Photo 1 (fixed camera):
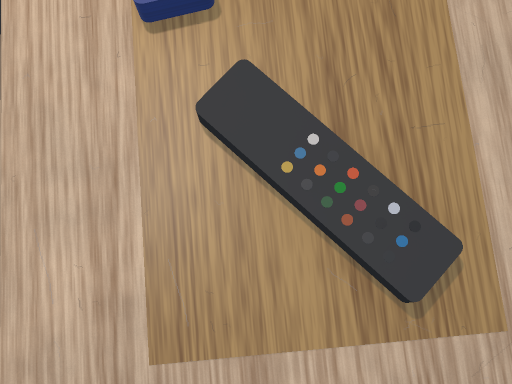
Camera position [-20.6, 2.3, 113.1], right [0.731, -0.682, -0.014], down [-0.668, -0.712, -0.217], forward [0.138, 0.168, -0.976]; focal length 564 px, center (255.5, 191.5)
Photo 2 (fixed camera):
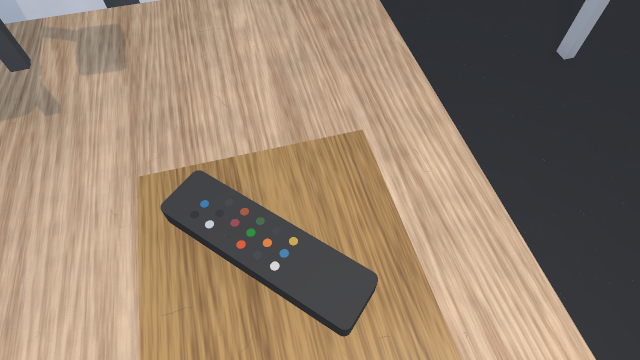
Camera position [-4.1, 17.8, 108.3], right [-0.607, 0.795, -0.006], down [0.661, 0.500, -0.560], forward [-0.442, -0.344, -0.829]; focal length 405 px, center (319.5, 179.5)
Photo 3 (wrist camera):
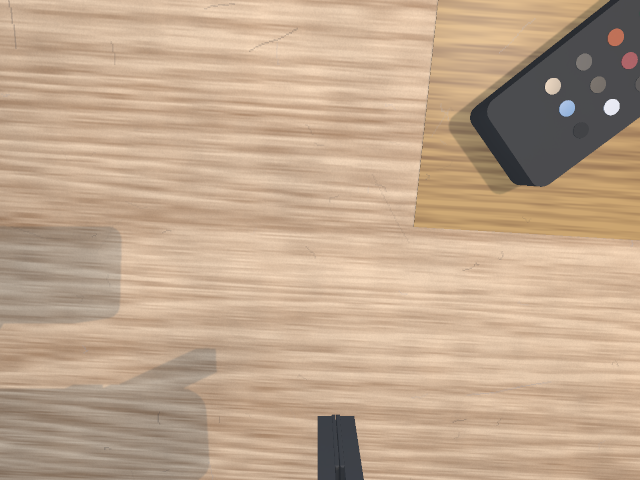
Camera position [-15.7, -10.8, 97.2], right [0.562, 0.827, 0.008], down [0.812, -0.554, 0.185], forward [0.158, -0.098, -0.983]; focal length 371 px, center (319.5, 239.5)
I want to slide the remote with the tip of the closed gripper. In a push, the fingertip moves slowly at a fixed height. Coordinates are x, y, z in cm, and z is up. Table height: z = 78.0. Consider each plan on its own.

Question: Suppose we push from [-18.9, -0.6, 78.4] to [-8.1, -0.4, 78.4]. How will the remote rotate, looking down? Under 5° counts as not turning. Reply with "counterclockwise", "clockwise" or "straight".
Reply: counterclockwise

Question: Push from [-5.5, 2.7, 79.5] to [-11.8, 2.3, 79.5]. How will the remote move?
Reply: It slides, and turns clockwise by about 15° (seen from above).

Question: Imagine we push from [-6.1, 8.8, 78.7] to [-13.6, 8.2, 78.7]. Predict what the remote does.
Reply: It slides, and turns counterclockwise by about 25° (seen from above).

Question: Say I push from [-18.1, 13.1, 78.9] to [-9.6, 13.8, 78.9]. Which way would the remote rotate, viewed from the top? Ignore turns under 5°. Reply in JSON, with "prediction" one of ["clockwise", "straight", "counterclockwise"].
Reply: {"prediction": "clockwise"}

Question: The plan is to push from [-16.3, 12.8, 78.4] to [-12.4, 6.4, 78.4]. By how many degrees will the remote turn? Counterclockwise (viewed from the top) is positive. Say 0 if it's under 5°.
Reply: -16

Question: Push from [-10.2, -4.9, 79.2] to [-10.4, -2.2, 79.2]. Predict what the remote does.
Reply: It slides along with almost no turn.

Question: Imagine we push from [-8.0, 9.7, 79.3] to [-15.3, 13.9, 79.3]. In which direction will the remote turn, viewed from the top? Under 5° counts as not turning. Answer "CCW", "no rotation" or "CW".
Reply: CCW

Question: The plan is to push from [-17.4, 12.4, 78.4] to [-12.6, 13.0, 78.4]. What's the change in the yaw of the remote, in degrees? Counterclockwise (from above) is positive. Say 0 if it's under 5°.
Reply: -16

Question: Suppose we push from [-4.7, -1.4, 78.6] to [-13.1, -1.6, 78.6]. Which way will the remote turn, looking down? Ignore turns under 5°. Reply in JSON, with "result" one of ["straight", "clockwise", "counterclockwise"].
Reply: {"result": "clockwise"}

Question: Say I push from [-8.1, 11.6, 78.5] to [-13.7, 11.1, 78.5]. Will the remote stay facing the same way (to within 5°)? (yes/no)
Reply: no

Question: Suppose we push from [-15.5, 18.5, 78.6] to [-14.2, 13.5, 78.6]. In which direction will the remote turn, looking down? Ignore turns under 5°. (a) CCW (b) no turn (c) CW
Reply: b

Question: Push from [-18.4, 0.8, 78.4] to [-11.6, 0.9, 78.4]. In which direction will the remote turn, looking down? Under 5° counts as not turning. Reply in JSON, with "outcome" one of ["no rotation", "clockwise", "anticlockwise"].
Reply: {"outcome": "anticlockwise"}

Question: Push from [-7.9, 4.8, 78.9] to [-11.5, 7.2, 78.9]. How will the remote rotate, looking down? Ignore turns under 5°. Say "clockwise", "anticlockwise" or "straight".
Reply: anticlockwise
